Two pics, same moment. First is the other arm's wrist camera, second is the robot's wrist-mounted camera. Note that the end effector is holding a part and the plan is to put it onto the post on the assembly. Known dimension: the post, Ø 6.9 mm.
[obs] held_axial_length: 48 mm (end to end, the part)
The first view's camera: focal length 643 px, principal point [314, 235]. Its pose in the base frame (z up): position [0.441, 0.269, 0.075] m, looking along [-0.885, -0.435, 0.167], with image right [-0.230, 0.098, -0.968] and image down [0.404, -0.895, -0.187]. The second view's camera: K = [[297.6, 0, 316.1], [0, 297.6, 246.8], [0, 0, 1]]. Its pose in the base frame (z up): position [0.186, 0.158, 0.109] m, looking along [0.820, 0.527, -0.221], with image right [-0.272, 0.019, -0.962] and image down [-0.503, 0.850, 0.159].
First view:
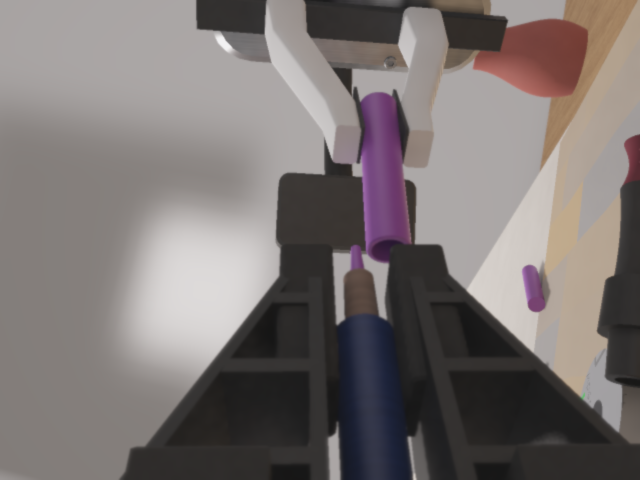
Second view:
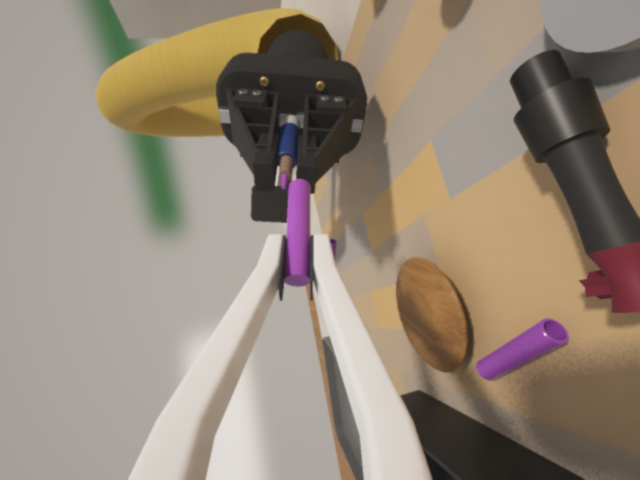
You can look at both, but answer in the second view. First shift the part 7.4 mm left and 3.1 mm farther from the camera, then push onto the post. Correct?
Not yet. Tilt the part's back end 9° closer to the camera, pivoting on its leading end. Then make that move, and guide it straight on.
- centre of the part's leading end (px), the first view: [389, 250]
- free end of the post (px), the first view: [355, 248]
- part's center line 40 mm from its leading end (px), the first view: [379, 128]
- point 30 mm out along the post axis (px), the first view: [348, 166]
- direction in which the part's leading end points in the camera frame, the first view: [-0.01, 0.77, -0.63]
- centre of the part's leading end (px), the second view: [299, 186]
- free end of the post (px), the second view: [283, 187]
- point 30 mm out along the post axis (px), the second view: [278, 231]
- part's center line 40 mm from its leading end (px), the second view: [297, 261]
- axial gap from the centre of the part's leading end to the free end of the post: 2.3 mm
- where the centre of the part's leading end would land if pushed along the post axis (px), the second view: [299, 183]
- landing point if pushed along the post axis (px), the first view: [390, 257]
